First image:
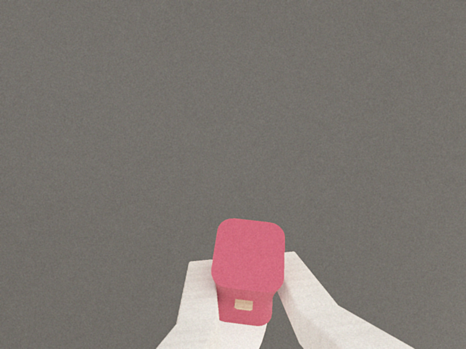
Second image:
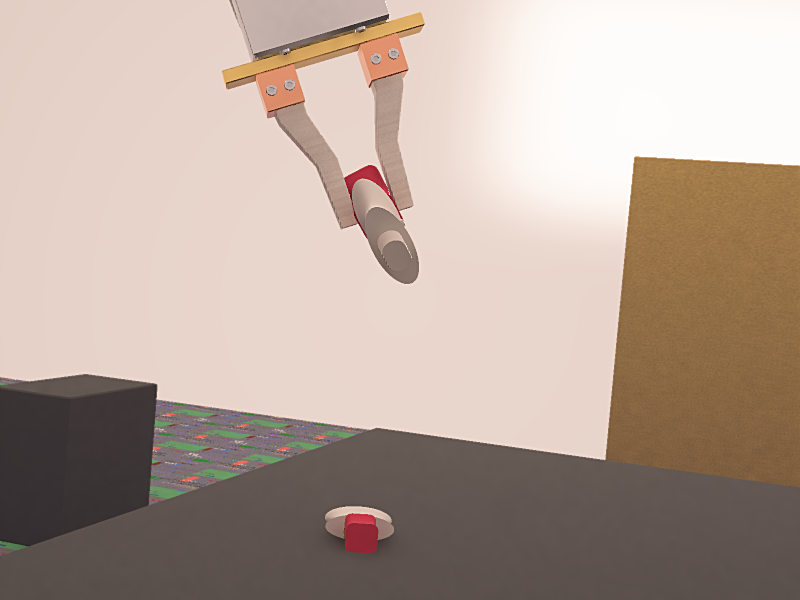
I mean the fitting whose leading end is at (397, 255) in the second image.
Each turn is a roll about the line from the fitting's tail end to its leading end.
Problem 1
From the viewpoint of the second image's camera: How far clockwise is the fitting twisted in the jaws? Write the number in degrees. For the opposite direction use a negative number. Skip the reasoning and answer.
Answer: -13
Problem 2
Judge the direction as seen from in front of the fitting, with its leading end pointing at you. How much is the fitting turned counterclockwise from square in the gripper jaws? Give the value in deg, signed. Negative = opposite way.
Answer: 13
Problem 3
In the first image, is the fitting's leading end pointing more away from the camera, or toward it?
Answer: Away
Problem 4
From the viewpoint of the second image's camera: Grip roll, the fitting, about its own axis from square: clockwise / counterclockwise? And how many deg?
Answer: Counterclockwise, 13°
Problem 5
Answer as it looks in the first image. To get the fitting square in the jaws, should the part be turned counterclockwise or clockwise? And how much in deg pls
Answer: Counterclockwise, 13°
